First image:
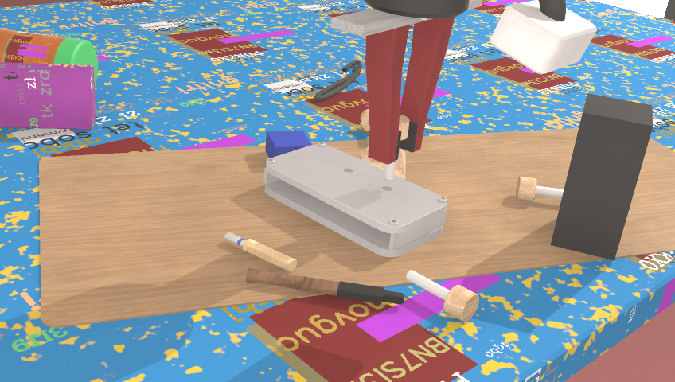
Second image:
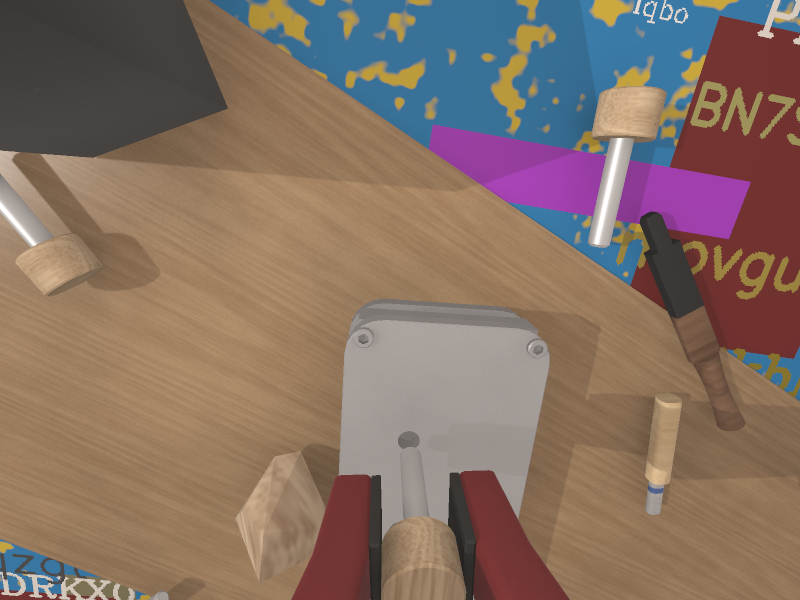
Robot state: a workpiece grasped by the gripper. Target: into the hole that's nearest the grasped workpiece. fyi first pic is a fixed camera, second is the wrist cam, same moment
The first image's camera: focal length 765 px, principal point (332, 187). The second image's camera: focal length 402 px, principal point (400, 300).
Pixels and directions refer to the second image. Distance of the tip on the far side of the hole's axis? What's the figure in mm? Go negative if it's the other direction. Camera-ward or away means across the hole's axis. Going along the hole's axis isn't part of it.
0
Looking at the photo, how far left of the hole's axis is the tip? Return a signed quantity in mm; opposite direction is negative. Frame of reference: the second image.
0
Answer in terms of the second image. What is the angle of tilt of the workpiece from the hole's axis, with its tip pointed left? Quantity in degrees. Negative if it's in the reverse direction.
0
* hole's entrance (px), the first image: (387, 188)
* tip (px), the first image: (388, 179)
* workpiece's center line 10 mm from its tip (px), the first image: (390, 166)
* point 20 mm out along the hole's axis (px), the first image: (390, 161)
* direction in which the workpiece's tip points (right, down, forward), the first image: [-0.09, 0.90, 0.44]
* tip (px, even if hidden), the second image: (410, 453)
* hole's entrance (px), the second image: (408, 440)
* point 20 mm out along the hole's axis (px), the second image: (413, 486)
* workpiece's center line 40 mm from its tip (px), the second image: (422, 578)
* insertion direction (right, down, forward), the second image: [-0.04, -0.28, 0.96]
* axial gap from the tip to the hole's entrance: 7 mm
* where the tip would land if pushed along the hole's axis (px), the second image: (408, 439)
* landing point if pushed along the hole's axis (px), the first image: (387, 188)
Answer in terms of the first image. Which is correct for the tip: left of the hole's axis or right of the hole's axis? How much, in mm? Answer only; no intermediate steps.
0 mm
